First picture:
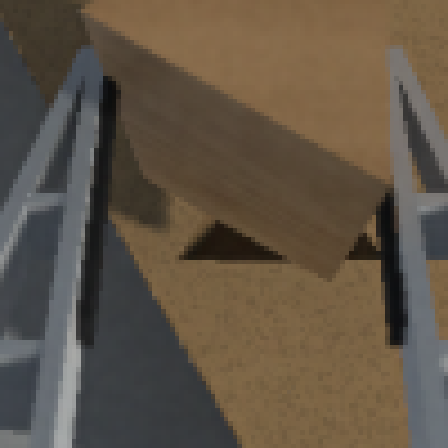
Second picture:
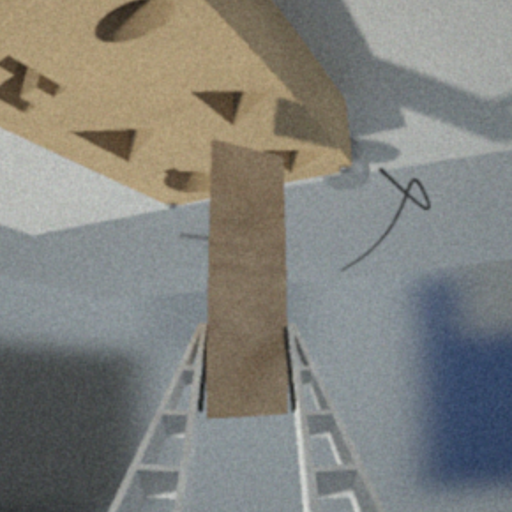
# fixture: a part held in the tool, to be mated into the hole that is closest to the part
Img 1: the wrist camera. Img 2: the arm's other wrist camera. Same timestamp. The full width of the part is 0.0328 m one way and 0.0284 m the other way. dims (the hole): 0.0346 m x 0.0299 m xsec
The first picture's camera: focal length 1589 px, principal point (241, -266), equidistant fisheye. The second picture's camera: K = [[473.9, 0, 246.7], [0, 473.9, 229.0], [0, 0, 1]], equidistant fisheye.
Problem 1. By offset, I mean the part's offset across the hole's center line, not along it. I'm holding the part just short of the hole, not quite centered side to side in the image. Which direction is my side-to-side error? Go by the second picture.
Rightward.
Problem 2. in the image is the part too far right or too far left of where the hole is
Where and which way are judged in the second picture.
too far right
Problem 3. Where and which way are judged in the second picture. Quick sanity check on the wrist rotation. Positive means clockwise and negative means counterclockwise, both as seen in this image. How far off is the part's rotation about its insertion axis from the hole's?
29.8°
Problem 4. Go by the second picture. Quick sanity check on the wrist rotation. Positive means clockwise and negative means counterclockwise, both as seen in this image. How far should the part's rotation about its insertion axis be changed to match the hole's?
-29.8°
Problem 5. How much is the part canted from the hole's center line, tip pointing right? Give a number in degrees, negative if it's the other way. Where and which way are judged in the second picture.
-0.1
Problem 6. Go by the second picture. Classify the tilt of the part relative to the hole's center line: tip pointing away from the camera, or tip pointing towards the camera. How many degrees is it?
towards, 0.3°
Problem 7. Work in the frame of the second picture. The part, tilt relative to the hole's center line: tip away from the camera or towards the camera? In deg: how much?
towards, 0.3°
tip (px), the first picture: (267, 178)
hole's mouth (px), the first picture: (280, 203)
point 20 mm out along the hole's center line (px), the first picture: (283, 186)
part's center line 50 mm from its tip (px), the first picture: (273, 116)
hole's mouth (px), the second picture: (232, 103)
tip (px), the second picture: (237, 157)
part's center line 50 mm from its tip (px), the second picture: (236, 277)
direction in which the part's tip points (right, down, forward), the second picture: [0.00, -0.96, 0.28]
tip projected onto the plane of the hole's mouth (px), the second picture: (237, 104)
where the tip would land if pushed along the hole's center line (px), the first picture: (265, 200)
